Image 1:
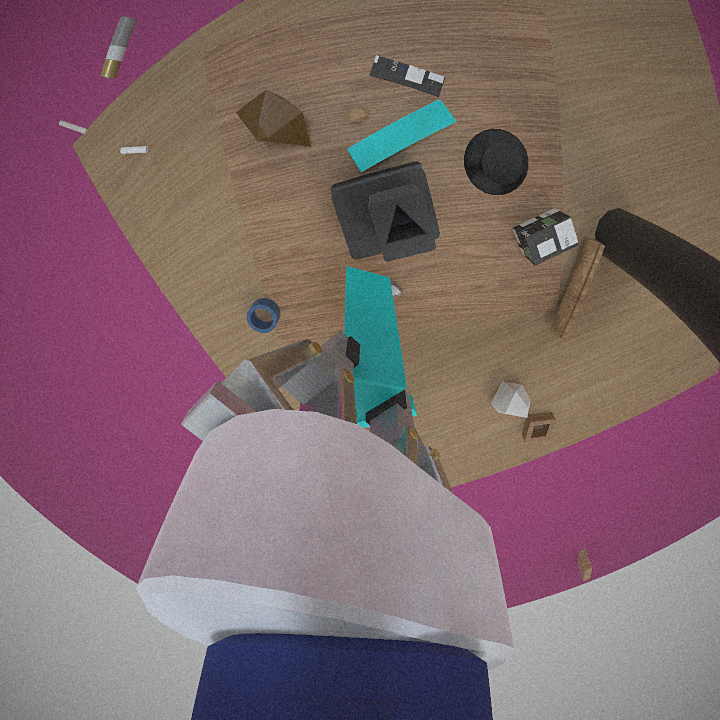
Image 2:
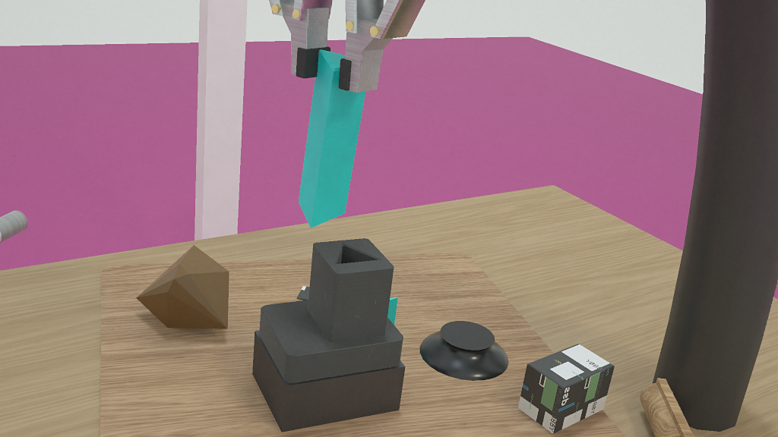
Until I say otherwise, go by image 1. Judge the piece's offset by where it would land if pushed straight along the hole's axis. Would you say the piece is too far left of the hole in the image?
Yes

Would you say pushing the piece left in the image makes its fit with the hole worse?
Yes

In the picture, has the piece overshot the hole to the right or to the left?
It has overshot to the left.

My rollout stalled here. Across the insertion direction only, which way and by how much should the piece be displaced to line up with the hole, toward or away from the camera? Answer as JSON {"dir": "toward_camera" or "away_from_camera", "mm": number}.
{"dir": "toward_camera", "mm": 22.2}

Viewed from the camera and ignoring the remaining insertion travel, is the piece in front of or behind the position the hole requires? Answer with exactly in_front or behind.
behind

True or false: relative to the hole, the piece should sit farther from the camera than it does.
False

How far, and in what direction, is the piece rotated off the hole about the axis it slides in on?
26 degrees counterclockwise

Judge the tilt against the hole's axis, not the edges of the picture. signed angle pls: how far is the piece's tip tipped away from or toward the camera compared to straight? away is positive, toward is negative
-8°
